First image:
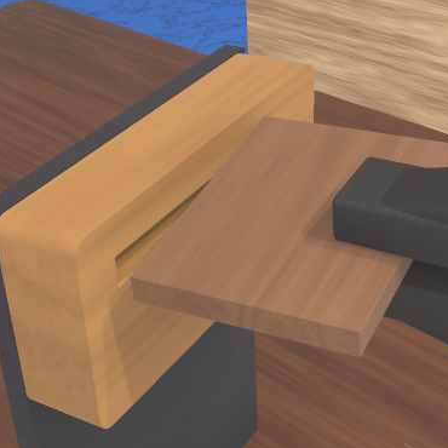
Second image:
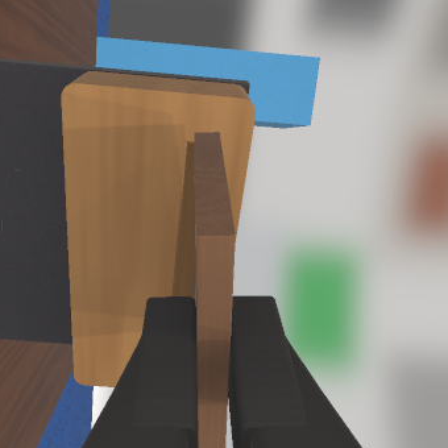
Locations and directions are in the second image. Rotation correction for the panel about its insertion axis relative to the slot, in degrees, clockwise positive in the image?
+6

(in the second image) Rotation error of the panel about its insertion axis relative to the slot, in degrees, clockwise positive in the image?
-6

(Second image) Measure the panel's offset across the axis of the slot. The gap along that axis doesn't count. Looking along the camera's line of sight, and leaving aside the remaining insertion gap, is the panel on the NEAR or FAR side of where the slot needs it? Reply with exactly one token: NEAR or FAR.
NEAR

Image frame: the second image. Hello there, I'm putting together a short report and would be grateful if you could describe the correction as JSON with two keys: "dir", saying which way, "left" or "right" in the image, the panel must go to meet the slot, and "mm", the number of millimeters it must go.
{"dir": "left", "mm": 5}

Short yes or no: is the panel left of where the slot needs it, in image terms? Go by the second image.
No

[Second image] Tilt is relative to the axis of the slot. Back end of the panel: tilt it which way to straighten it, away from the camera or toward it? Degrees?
Toward the camera, 4°

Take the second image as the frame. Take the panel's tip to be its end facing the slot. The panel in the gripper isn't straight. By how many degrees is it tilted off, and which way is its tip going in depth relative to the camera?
4°, tip toward the camera

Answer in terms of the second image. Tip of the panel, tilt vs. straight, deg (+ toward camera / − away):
4°
